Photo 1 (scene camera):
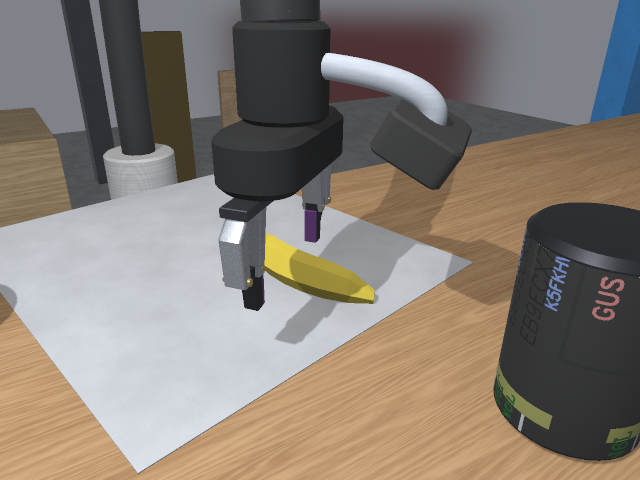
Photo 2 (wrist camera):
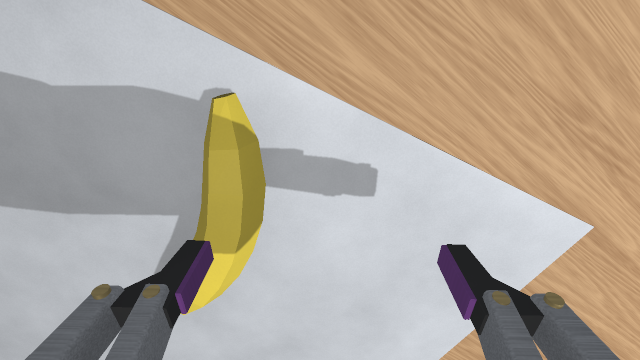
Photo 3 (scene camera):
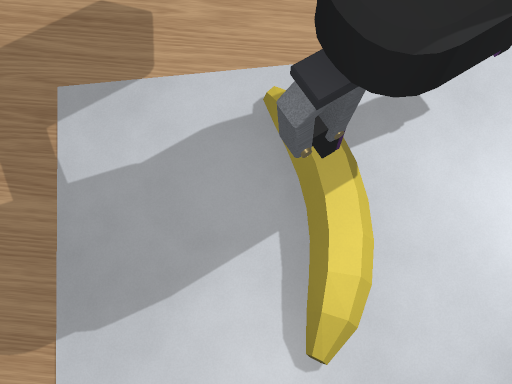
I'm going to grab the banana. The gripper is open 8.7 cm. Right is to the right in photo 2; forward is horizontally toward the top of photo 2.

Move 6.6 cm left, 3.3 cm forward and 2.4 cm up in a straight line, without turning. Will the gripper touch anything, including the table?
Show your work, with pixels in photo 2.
Path of the gripper's tip: [324, 251] to [72, 214]
Height above the table: 4.0 cm to 6.4 cm
Nothing is in the way.
Answer: No
